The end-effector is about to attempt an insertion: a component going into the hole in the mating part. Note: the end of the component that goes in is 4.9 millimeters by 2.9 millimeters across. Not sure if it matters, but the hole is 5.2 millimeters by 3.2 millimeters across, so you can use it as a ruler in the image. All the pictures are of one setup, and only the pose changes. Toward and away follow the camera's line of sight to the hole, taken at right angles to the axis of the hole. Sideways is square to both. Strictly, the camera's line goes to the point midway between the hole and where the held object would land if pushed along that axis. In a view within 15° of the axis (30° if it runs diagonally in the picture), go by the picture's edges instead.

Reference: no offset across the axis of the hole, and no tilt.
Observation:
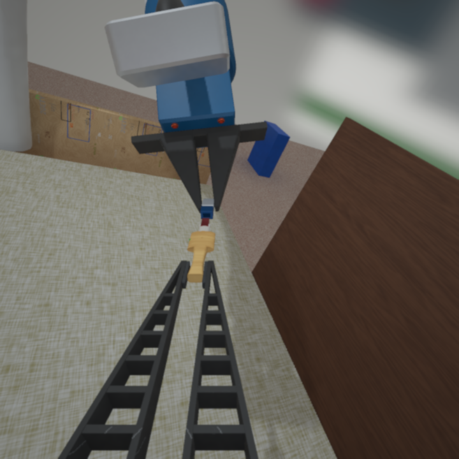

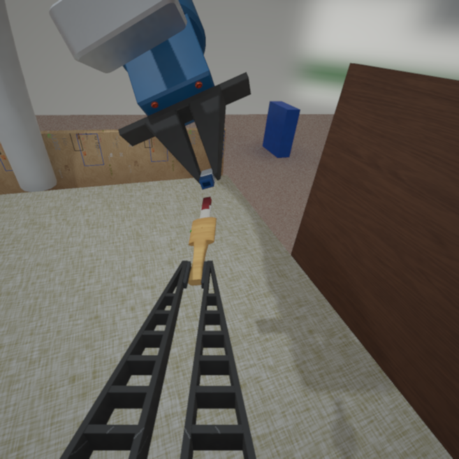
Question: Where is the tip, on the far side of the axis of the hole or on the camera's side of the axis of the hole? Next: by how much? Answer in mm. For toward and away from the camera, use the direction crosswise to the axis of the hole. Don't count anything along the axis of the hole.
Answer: 4.6 mm to the far side
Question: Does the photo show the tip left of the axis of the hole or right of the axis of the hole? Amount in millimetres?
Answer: 2.4 mm right
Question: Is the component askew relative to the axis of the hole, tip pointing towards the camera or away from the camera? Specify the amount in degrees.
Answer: 18° towards
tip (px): (207, 198)
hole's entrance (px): (206, 184)

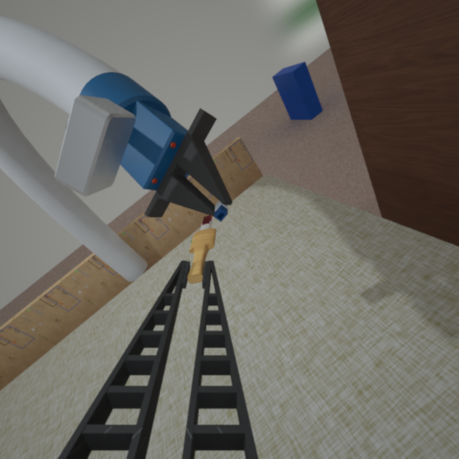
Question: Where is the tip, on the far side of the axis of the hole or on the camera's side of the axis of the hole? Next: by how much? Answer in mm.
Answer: 5.3 mm to the camera's side
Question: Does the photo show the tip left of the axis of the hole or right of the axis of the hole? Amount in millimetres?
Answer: 8.8 mm left
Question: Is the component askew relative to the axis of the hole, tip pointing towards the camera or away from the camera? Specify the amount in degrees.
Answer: 2° towards
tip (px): (208, 217)
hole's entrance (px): (220, 215)

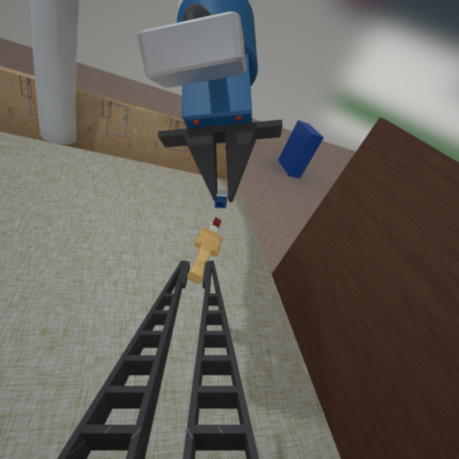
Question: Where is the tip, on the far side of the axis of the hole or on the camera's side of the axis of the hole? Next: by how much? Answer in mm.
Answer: 1.2 mm to the camera's side
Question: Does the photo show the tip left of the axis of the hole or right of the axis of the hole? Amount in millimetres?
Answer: 2.3 mm right
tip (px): (217, 220)
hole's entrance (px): (219, 204)

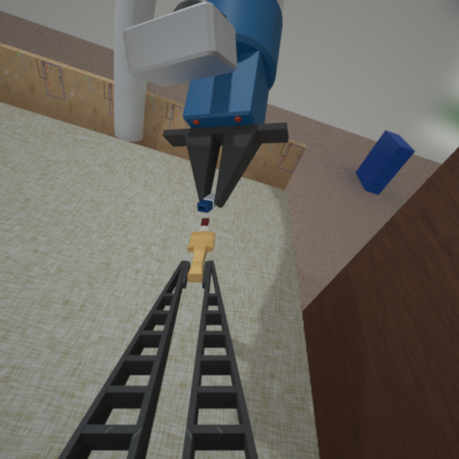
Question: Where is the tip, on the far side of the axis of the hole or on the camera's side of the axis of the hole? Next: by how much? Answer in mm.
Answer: 6.1 mm to the camera's side
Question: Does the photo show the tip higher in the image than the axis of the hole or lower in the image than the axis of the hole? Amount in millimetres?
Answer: 7.9 mm lower
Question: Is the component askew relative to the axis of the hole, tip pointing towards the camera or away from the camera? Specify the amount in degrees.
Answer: 17° away
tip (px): (205, 219)
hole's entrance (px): (201, 208)

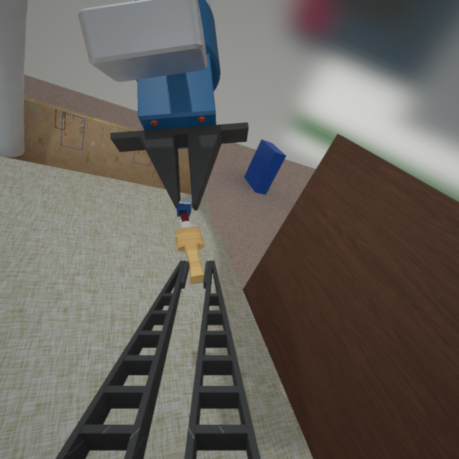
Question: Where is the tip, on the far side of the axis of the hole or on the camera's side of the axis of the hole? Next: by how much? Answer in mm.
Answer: 1.4 mm to the camera's side
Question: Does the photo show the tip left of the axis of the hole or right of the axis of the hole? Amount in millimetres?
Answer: 0.9 mm right
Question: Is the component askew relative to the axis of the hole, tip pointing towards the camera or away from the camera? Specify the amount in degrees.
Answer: 3° towards
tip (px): (183, 213)
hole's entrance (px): (182, 212)

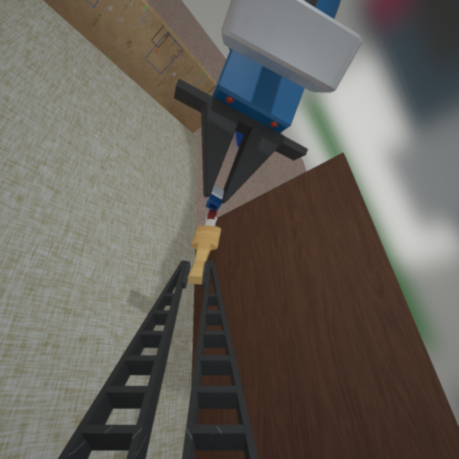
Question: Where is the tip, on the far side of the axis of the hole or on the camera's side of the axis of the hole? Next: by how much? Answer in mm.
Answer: 0.6 mm to the far side
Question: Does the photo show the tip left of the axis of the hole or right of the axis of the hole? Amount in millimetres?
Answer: 1.0 mm right
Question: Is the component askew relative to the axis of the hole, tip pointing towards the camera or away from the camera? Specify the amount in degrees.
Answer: 0°
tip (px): (213, 211)
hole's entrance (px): (212, 206)

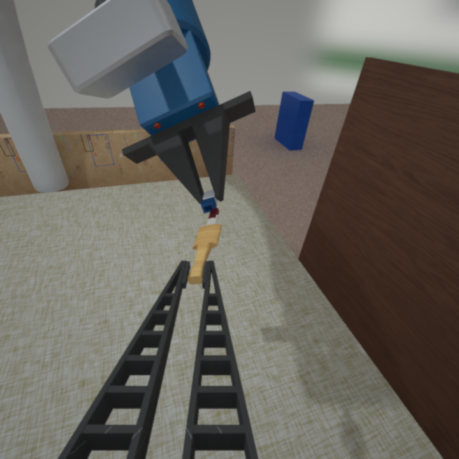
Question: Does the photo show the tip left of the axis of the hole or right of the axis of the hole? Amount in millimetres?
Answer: 4.7 mm right
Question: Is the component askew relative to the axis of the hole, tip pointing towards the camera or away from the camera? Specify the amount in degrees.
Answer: 7° towards
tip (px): (215, 210)
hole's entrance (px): (208, 208)
